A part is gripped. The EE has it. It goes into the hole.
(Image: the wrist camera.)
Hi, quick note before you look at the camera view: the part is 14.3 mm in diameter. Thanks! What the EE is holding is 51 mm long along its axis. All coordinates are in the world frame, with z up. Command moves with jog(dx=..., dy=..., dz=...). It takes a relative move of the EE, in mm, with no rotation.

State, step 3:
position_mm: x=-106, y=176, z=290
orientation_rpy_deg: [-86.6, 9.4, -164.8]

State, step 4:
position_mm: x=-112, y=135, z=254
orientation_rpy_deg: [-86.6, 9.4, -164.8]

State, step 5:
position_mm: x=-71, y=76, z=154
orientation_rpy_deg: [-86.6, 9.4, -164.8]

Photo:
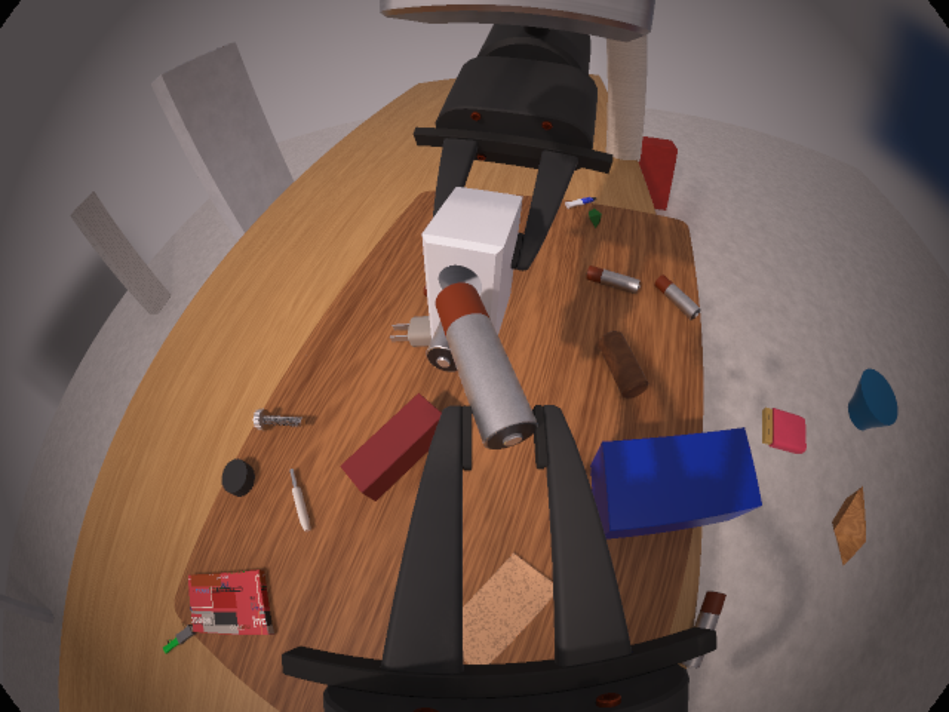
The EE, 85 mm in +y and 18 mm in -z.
jog(dx=0, dy=85, dz=-18)

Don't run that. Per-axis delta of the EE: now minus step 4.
x=41, y=-59, z=-100

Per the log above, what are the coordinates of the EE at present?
x=-71, y=76, z=154
